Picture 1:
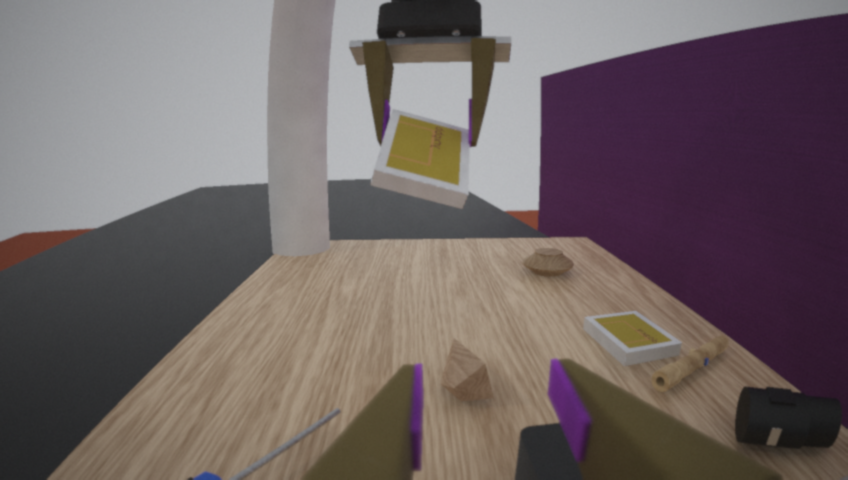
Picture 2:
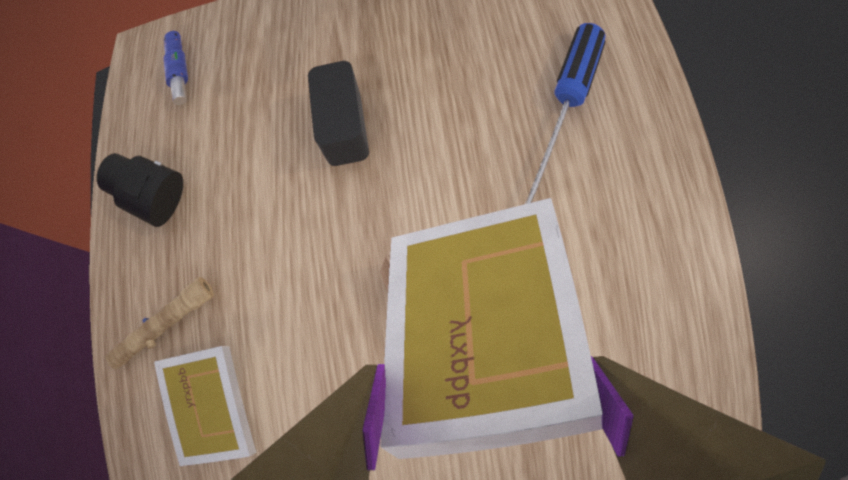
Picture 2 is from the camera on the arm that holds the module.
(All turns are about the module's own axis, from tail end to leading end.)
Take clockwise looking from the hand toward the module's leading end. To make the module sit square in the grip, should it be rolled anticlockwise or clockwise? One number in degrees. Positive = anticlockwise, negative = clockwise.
-18.3

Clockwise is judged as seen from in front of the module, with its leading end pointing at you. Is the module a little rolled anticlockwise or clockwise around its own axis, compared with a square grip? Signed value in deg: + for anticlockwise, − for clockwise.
-18.3

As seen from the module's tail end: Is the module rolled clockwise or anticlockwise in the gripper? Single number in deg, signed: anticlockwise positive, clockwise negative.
18.3

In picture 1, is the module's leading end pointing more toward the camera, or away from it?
Toward

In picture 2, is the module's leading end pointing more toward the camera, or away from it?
Away
